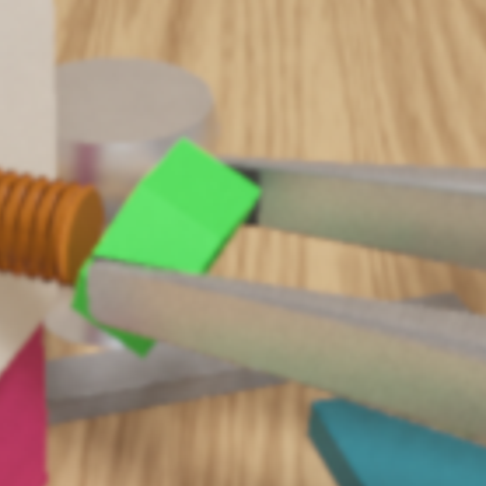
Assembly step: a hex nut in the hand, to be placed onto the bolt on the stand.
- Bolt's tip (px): (85,237)
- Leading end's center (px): (124,224)
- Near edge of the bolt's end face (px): (68,234)
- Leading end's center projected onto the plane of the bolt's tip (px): (87,216)
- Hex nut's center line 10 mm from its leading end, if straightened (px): (176,234)
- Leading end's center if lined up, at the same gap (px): (122,245)
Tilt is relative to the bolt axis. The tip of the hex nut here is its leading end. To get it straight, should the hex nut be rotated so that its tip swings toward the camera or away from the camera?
Away from the camera
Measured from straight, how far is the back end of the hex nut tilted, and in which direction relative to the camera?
12°, away from the camera
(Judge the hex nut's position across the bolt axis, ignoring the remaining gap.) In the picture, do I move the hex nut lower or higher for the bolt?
Move it lower in the picture.
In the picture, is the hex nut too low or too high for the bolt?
It's too high in the picture.
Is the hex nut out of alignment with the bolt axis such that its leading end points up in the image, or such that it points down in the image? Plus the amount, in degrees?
Up, 23°
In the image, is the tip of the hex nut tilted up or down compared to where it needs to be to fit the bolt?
up
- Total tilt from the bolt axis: 26°
